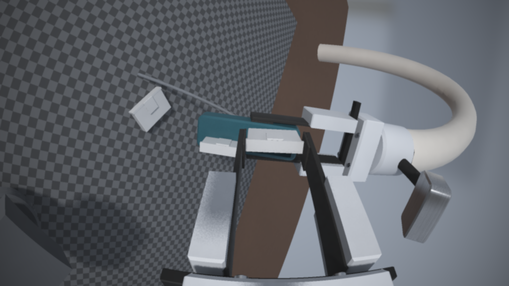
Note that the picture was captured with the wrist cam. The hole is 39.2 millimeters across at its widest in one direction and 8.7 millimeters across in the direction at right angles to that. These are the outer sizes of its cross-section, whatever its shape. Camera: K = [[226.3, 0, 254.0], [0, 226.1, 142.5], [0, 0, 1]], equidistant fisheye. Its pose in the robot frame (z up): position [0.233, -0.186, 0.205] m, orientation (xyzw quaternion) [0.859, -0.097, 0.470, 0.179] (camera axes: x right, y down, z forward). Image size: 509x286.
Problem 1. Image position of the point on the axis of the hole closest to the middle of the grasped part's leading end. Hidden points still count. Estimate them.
(270, 160)
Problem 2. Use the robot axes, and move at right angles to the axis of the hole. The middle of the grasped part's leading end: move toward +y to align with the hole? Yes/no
No
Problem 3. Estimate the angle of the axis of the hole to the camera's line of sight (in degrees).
23
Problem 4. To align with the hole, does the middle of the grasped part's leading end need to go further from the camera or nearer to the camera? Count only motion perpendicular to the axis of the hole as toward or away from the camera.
Further
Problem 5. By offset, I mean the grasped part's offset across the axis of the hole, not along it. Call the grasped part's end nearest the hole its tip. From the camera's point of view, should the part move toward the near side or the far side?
Toward the far side.
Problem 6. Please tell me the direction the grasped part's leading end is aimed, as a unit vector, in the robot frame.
[0.85, -0.04, -0.53]
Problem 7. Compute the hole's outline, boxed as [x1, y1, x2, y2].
[249, 143, 292, 157]
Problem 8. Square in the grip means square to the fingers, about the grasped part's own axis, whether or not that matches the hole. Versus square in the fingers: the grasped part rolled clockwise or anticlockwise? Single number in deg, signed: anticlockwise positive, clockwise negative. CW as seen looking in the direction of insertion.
0
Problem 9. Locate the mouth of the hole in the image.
(270, 150)
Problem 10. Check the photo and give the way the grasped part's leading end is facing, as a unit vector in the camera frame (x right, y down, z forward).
[0.01, -0.36, 0.93]
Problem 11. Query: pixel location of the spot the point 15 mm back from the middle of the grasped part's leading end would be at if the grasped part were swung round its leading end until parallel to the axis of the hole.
(272, 140)
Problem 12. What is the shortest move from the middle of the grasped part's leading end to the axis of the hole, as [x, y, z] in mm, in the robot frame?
[-1.2, -23.2, 0.0]
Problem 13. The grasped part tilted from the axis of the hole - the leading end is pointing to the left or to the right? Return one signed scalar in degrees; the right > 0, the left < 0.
-3
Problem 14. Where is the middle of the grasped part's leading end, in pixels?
(272, 134)
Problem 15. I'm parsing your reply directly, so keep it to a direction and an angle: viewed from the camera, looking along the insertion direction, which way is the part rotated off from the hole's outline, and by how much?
counterclockwise 5°
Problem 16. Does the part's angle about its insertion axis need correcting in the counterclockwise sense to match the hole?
No.
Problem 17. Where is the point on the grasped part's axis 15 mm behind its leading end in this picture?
(273, 140)
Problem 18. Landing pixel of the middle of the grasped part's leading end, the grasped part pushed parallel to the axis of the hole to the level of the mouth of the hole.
(272, 126)
